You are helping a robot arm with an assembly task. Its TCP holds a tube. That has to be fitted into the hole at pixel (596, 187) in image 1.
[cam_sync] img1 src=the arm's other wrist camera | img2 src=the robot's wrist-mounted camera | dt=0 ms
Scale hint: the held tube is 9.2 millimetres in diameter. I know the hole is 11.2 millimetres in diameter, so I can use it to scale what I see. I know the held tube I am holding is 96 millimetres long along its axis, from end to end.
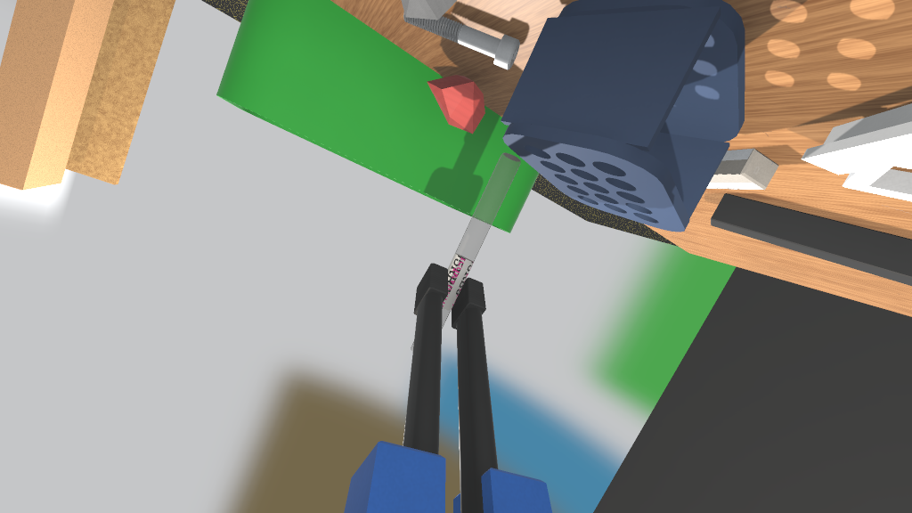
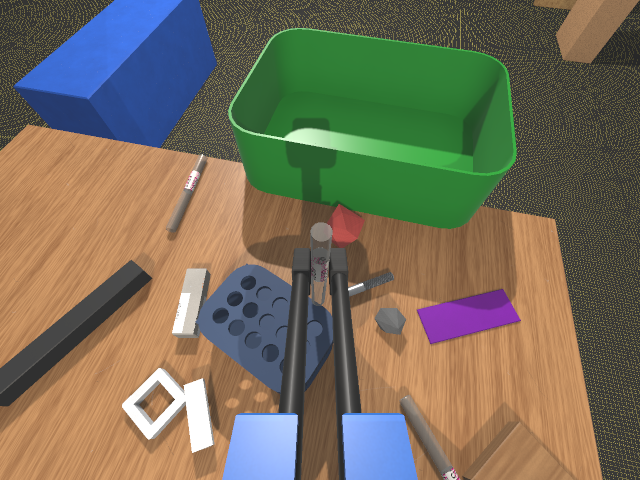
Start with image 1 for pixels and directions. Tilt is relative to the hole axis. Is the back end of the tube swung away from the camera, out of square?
No
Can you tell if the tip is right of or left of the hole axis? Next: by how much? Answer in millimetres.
37.5 mm left
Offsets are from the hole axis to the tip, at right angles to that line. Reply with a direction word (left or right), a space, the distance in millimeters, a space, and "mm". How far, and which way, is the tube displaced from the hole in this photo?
left 37.5 mm
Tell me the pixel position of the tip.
(511, 157)
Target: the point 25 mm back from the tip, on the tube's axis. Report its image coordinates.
(486, 210)
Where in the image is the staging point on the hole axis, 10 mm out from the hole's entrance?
(585, 209)
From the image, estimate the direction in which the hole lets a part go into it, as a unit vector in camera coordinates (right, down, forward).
[0.42, -0.90, -0.13]
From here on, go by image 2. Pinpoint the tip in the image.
(318, 299)
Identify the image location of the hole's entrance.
(267, 321)
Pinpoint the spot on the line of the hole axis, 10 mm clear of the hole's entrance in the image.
(264, 317)
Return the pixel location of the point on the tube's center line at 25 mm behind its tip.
(318, 288)
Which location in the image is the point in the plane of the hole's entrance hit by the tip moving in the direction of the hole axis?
(318, 300)
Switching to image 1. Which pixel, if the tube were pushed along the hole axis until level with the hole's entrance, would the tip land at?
(513, 152)
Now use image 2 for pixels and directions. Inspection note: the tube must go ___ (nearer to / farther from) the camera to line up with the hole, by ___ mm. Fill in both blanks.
Nearer to, 5.0 mm
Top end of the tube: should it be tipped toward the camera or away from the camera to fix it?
away
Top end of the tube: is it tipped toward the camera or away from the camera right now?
toward
